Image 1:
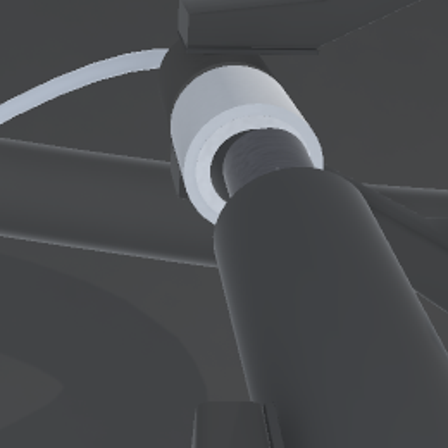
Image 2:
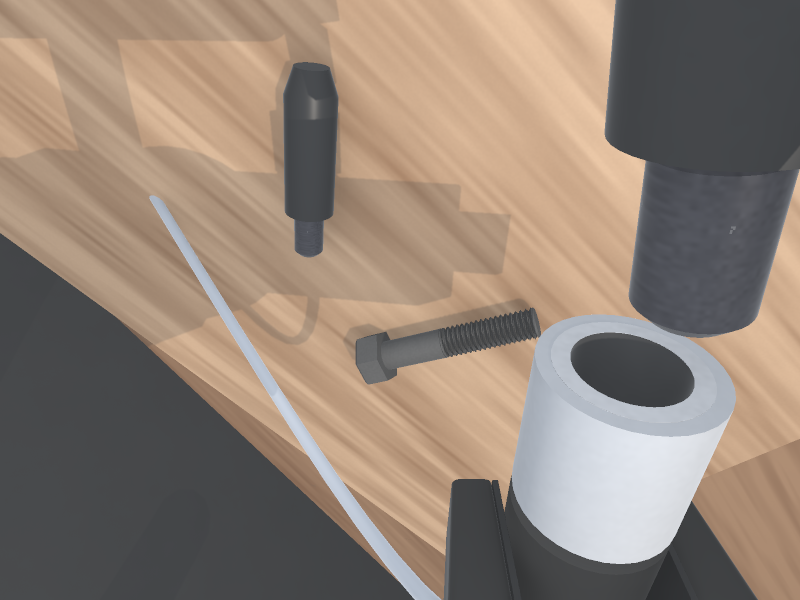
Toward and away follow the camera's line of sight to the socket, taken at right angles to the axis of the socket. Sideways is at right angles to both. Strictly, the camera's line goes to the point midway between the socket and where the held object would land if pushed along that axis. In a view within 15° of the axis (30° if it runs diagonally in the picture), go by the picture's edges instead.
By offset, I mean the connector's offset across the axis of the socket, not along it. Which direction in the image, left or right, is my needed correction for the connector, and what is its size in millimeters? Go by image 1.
Left, 1.4 mm

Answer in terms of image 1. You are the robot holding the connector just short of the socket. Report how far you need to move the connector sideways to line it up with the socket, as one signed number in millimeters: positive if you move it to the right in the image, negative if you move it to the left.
-1.4 mm

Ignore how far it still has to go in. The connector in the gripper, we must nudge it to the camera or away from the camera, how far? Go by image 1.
Away from the camera, 2.9 mm.

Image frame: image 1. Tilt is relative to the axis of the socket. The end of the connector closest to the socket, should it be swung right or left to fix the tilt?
It should be swung left.

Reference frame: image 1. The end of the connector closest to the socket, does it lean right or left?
It leans right.

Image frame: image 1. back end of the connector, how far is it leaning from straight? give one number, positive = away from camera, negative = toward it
+7°

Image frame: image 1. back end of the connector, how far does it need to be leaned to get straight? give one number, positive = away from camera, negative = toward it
-7°

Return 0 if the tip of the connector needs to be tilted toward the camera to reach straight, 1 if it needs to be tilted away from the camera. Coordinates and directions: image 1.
1
